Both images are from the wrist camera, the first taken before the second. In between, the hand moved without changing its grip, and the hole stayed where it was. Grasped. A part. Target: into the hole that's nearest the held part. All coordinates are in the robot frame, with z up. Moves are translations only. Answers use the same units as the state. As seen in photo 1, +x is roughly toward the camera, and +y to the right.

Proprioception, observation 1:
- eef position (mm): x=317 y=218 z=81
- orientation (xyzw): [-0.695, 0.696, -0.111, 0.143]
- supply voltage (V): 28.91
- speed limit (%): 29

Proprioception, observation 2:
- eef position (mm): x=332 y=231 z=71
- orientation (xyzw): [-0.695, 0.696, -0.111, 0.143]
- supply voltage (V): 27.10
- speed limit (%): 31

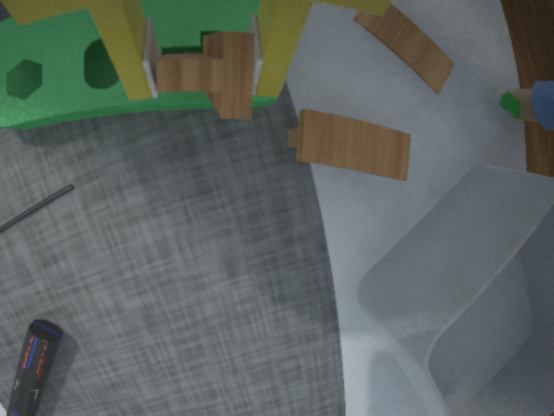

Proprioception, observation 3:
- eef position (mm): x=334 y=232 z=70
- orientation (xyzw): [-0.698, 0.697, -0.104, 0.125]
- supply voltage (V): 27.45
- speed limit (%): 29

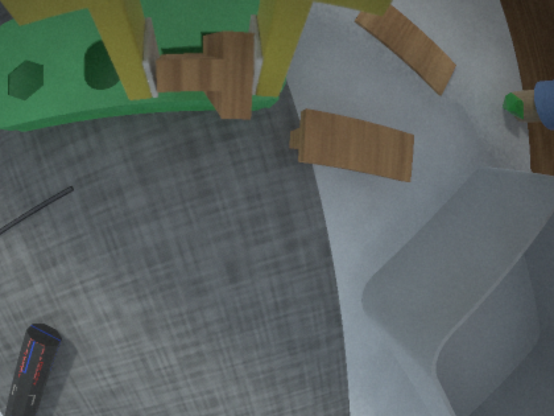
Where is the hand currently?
x=334 y=232 z=70
